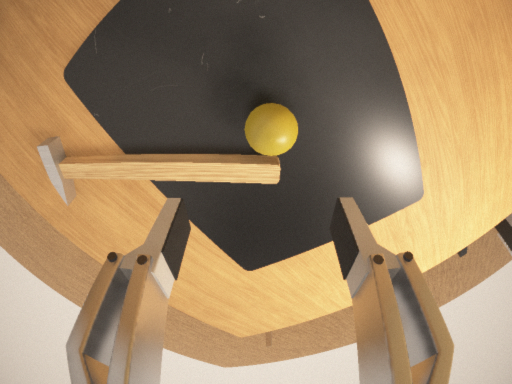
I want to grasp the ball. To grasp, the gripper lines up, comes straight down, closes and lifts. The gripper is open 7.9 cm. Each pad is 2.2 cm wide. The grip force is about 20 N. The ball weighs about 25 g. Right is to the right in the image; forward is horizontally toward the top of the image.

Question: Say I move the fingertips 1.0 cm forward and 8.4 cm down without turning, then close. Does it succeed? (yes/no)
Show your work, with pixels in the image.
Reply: Open fingertips: (211, 134) and (309, 134)
Their height above the table: 2.4 cm
Way in: clear.
The fingers overlap it by 1.8 cm from their tips.
Width at the pads: 4.1 cm
Once gripped, the pads press on it about 10° from head-on.
Weight: about 25 g
Center of mass: (271, 129), 0.2 cm horizontally from the middle of where it's gripped
The pads can hold that.
Answer: yes
